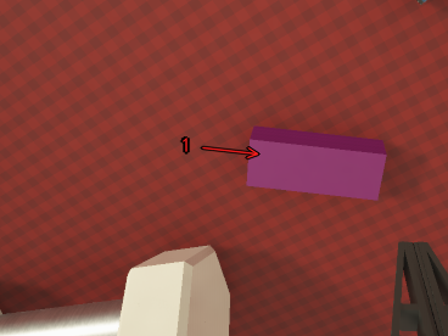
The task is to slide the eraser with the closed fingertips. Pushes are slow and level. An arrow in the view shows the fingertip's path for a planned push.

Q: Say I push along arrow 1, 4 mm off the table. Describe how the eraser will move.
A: It slides along with almost no turn.
